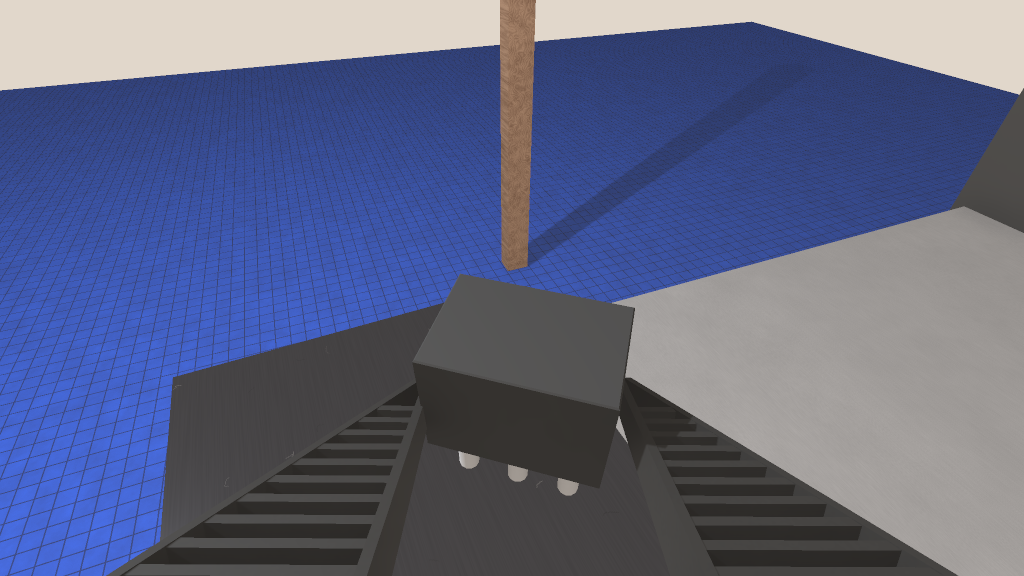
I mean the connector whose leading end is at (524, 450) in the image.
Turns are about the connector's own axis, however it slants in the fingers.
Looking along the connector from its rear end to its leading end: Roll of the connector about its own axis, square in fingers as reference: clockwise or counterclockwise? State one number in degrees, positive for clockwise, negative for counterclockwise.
+16
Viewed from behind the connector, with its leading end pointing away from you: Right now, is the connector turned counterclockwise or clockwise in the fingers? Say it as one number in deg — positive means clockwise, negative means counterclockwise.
+16
